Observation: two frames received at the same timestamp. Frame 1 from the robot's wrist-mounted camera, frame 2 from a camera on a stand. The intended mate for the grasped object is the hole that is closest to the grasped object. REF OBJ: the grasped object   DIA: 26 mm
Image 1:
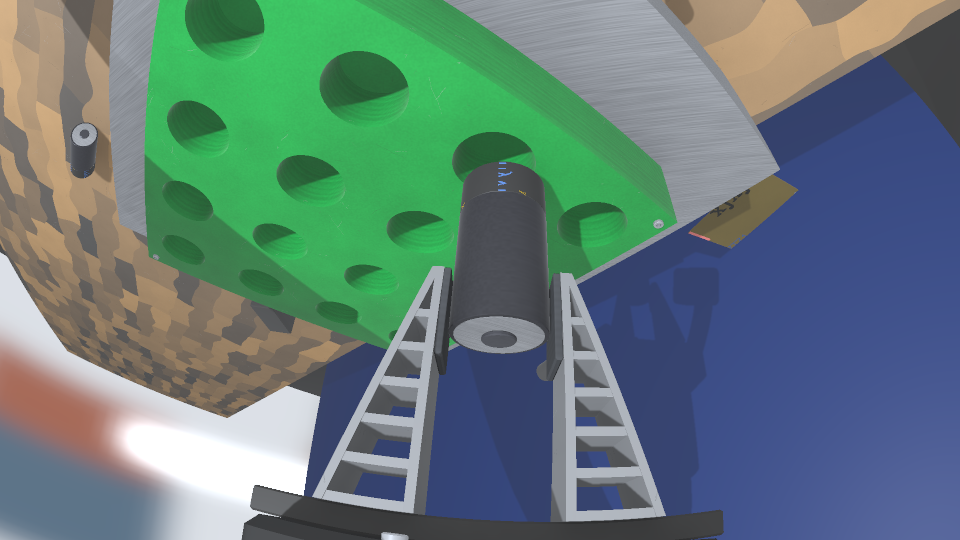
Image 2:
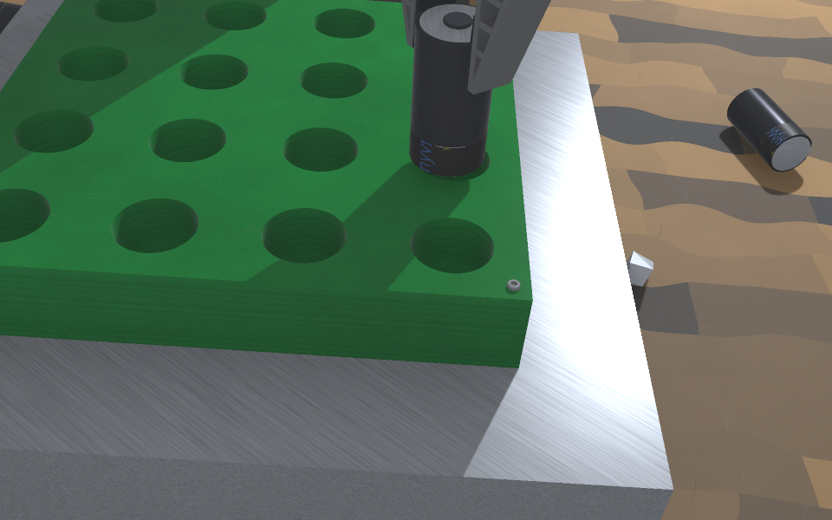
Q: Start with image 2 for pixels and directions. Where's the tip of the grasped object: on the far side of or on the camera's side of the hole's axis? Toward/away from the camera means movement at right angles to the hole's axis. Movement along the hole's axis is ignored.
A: camera's side
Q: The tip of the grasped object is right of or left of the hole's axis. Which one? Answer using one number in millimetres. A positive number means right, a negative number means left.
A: -2.1
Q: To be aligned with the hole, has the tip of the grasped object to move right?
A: yes
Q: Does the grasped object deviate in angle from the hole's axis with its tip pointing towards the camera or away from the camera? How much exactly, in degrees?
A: away, 1°
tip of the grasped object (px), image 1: (503, 190)
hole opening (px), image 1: (493, 164)
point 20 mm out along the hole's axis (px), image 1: (491, 211)
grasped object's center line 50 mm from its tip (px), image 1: (499, 337)
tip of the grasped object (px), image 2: (446, 154)
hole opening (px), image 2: (452, 158)
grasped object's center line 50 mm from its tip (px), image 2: (457, 22)
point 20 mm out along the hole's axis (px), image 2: (457, 109)
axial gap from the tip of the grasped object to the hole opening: 5.7 mm
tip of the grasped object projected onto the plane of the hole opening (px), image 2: (445, 167)
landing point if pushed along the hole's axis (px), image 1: (504, 177)
